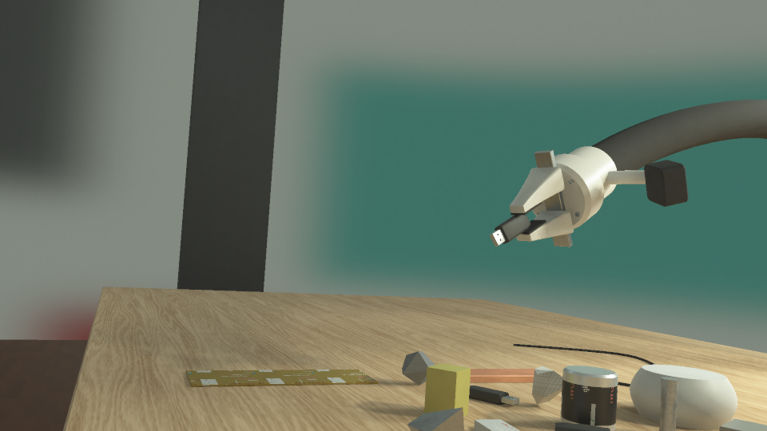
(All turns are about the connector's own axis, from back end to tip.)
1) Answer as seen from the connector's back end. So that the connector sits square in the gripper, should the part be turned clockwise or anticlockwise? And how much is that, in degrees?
anticlockwise, 17.5°

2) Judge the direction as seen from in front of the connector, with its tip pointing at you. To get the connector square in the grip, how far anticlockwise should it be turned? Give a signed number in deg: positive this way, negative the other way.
-17.5

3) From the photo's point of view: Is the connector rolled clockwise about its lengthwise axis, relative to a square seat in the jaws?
no
